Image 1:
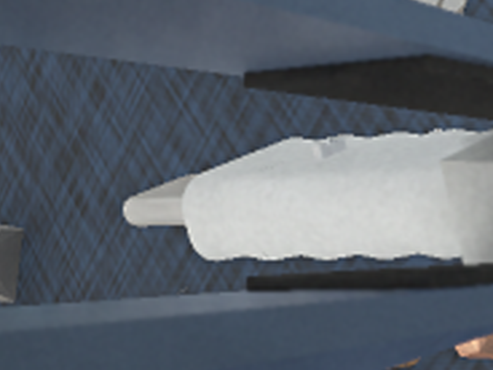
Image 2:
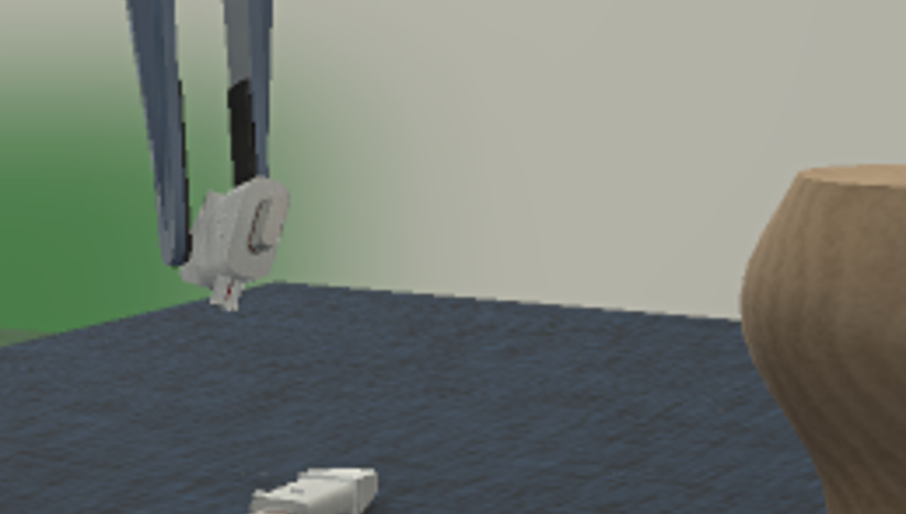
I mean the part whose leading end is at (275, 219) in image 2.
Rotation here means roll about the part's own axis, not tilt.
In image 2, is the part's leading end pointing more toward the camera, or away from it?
Toward
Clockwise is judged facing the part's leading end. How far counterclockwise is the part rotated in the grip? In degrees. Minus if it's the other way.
-19.9
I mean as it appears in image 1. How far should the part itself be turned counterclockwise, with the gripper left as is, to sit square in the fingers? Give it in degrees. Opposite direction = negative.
-19.9
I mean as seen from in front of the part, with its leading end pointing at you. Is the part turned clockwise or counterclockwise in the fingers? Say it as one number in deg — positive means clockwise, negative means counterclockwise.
19.9
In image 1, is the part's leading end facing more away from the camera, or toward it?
Away
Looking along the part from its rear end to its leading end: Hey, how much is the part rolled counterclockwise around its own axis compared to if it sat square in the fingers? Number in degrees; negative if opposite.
19.9
